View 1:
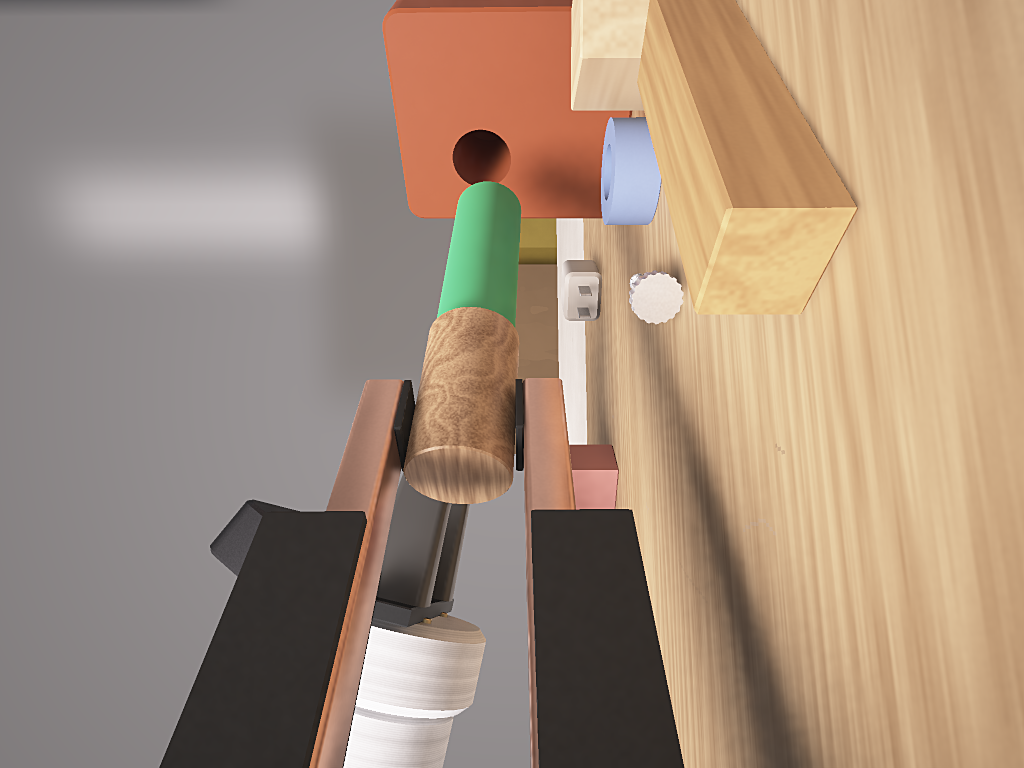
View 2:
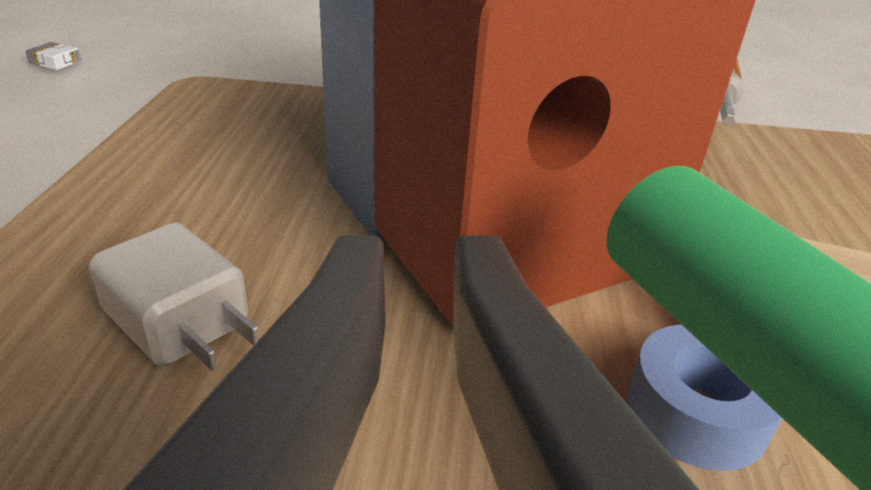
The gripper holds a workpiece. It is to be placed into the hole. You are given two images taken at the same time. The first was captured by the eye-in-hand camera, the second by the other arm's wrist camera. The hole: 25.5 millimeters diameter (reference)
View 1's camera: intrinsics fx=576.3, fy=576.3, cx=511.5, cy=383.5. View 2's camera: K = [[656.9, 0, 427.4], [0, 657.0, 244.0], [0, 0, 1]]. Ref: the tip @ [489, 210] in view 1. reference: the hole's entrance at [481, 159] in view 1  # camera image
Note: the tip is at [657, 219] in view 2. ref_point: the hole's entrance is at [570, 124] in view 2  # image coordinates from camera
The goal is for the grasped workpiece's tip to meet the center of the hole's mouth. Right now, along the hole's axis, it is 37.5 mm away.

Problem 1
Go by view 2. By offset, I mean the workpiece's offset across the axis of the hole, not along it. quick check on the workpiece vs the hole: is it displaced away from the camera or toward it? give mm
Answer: toward the camera, 0.9 mm
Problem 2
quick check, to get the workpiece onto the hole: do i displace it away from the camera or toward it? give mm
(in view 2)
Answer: away from the camera, 0.9 mm
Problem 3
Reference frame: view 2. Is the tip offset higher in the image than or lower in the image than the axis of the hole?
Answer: lower
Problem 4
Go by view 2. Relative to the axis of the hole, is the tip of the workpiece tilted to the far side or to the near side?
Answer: far side
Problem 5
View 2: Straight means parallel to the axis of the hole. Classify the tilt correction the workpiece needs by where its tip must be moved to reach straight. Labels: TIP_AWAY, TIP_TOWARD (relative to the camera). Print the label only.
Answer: TIP_TOWARD
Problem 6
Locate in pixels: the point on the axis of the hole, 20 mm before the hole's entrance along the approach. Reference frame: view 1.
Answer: [479, 180]
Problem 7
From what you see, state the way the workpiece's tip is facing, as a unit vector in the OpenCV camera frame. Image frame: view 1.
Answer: [0.04, -0.76, 0.65]
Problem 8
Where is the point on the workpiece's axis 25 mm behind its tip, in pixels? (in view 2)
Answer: [745, 288]
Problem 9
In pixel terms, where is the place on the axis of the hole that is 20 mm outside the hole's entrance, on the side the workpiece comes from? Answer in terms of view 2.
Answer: [623, 159]
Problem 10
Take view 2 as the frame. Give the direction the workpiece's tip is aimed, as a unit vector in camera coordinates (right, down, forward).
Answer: [-0.38, -0.53, 0.76]
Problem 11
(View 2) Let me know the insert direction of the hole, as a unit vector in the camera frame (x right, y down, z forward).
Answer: [-0.46, -0.53, 0.72]
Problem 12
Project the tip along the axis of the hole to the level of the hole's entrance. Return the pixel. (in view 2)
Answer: [552, 145]
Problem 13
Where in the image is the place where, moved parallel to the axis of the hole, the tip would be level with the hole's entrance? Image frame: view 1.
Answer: [493, 169]
